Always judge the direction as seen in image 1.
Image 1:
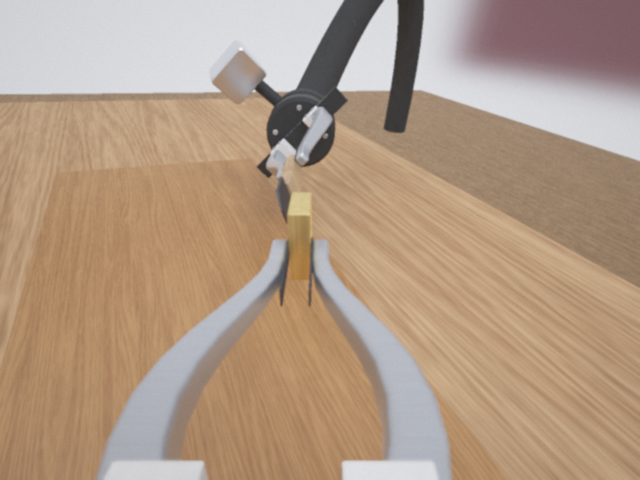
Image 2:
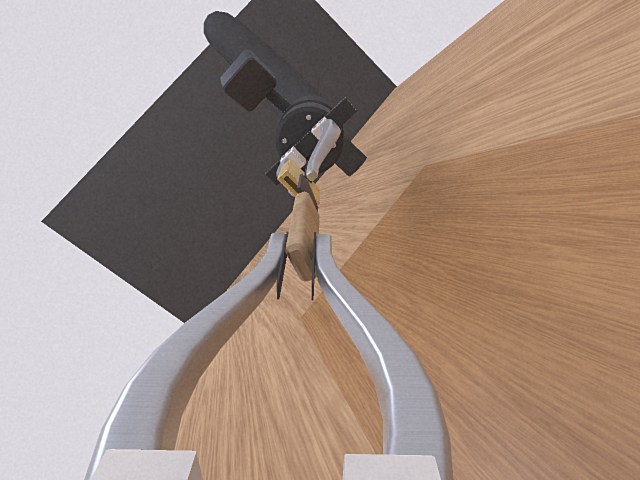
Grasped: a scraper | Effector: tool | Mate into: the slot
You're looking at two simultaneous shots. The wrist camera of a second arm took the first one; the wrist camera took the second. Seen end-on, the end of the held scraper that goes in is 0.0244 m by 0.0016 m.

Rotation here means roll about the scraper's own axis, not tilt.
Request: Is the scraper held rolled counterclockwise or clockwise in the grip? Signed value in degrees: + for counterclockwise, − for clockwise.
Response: -24
